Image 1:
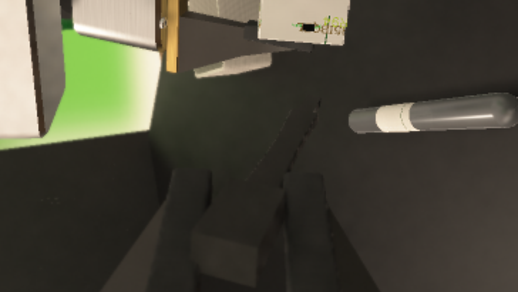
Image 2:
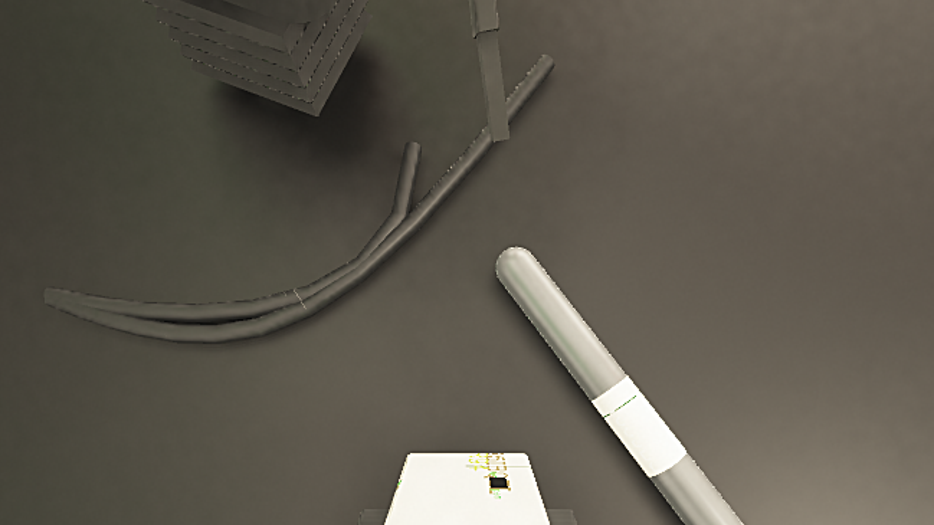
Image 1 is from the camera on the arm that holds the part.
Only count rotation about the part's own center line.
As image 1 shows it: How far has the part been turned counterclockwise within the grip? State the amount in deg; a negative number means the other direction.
-1
